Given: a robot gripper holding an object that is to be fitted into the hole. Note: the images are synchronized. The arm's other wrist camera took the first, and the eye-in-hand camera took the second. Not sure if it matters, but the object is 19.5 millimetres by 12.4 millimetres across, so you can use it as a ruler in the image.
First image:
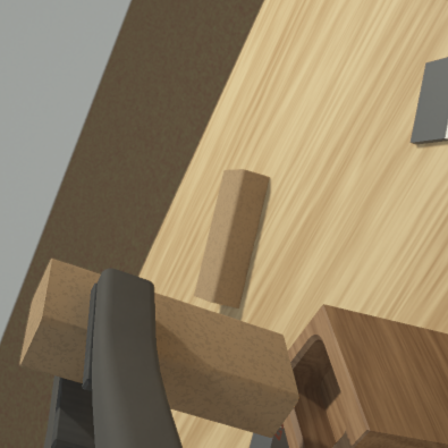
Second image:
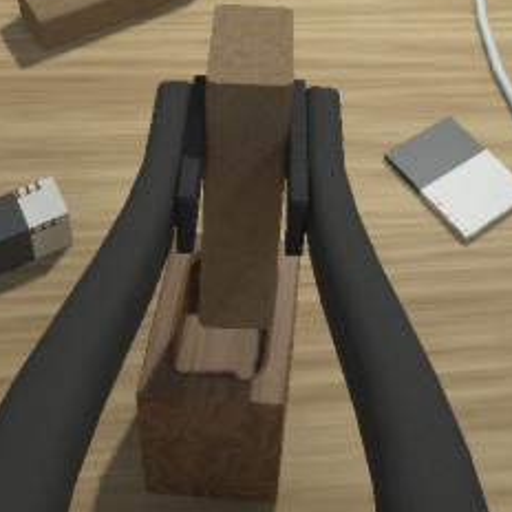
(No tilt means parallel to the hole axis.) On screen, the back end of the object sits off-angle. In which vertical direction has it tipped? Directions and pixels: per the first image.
Up

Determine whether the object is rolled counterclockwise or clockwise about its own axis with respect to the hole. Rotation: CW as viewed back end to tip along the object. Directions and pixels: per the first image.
Counterclockwise

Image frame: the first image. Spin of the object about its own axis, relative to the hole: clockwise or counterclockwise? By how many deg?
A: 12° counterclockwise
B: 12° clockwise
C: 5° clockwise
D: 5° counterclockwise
D

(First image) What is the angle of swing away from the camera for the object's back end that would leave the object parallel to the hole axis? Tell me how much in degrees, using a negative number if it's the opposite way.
-4

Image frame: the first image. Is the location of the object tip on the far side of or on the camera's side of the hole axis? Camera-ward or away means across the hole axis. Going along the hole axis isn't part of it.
Camera's side
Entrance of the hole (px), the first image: (312,398)
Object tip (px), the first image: (276,384)
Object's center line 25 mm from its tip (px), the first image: (167,350)
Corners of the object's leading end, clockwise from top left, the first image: (282,331), (300,399), (270,441), (256,371)
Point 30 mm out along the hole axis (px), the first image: (186,375)
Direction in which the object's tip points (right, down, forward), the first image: [0.91, 0.34, 0.25]
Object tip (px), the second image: (238,280)
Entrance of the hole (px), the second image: (225,311)
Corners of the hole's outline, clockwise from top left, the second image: (192,251), (276,259), (260,377), (167,369)
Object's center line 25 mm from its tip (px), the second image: (244,176)
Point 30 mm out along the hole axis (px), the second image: (225,209)
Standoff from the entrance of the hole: 0.0102 m
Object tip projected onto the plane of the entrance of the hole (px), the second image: (237,312)
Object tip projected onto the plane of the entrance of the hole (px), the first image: (318,392)

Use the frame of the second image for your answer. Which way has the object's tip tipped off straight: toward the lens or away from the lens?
Toward the lens, by 7°.

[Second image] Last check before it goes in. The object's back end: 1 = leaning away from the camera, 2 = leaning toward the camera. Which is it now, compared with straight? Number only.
1

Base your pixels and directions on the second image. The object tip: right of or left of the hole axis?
Right

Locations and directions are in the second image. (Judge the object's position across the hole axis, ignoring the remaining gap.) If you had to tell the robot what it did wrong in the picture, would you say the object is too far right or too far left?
I'd say it's too far right.
